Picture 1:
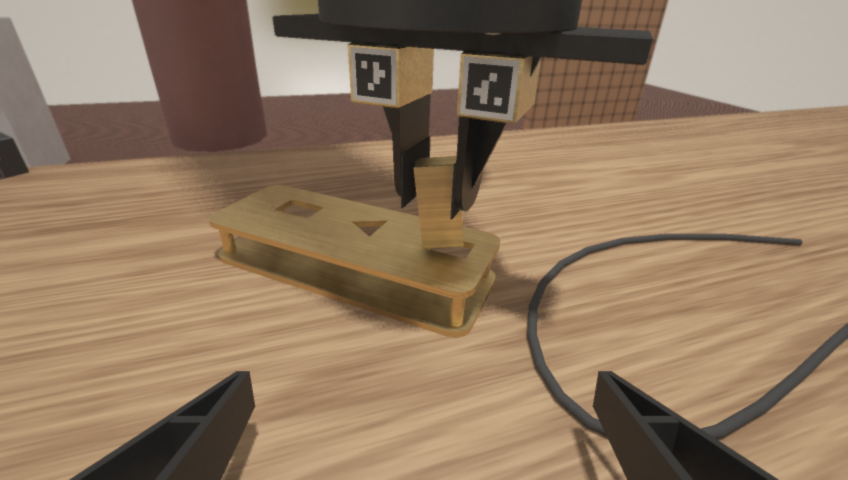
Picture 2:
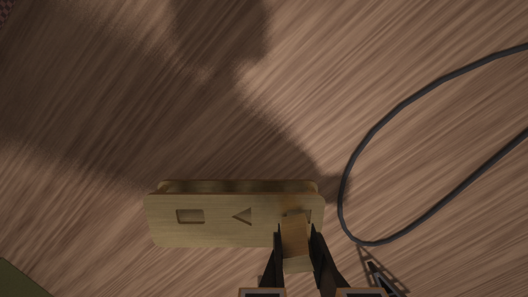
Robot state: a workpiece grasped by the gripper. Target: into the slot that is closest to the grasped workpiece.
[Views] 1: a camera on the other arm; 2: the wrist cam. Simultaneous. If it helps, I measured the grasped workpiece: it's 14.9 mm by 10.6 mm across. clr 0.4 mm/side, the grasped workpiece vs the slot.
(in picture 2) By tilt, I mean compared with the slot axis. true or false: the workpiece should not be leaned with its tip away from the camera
true

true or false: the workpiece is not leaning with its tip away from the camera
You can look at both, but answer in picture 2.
false

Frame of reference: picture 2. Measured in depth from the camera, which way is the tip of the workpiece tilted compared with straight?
Away from the camera

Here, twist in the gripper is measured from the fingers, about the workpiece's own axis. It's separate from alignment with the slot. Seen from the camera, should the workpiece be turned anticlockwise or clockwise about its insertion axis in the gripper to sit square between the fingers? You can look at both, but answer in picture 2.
Clockwise

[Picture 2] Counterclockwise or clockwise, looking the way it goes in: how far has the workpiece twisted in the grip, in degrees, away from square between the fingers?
counterclockwise, 19 degrees

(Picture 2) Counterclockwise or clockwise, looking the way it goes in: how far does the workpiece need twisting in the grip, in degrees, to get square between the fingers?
clockwise, 19 degrees

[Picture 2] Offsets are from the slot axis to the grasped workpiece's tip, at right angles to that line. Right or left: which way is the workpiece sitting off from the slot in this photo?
left

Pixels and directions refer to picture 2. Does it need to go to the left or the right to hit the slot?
right

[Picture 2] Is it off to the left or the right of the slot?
left

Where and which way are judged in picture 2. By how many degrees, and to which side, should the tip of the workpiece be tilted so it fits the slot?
7° to the left

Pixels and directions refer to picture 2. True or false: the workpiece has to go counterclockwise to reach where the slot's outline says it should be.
False.

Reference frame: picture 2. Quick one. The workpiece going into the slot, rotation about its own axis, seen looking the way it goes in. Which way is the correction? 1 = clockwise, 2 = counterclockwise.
1

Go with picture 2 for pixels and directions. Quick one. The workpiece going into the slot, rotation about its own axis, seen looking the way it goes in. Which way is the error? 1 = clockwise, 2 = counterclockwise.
2
